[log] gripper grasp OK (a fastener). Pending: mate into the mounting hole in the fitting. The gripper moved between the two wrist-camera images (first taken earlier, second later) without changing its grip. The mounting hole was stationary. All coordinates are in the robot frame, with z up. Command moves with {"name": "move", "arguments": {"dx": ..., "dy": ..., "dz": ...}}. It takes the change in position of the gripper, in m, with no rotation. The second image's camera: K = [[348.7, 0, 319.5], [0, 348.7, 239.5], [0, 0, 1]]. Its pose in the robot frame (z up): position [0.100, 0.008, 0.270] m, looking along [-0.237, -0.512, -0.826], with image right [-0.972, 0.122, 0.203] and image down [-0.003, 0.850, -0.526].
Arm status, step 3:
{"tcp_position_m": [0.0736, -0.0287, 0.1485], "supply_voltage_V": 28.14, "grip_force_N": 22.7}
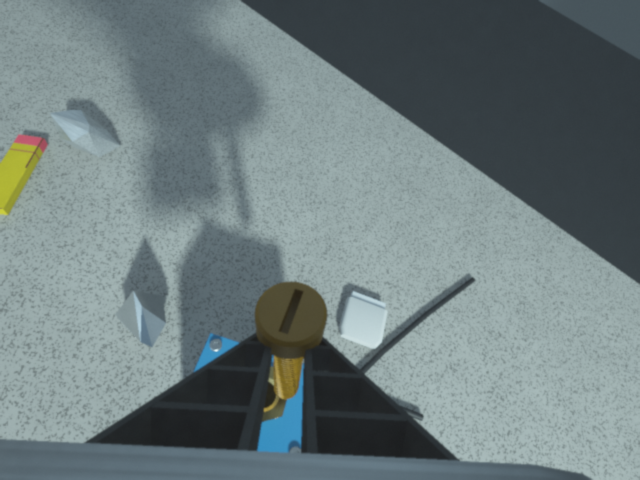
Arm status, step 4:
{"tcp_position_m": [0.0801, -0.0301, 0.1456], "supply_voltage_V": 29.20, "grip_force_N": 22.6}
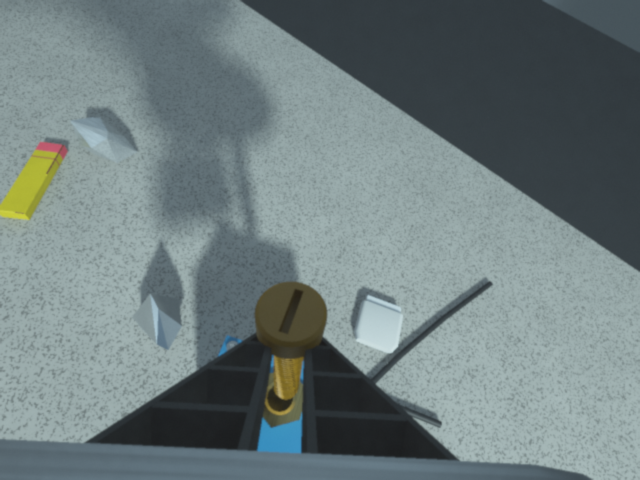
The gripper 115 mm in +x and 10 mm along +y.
{"name": "move", "arguments": {"dx": 0.1150, "dy": 0.0100, "dz": 0.0000}}
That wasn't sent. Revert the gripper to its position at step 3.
{"name": "move", "arguments": {"dx": -0.0065, "dy": 0.0014, "dz": 0.0029}}
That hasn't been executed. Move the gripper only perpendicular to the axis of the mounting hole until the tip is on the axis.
{"name": "move", "arguments": {"dx": 0.0015, "dy": 0.0025, "dz": 0.0000}}
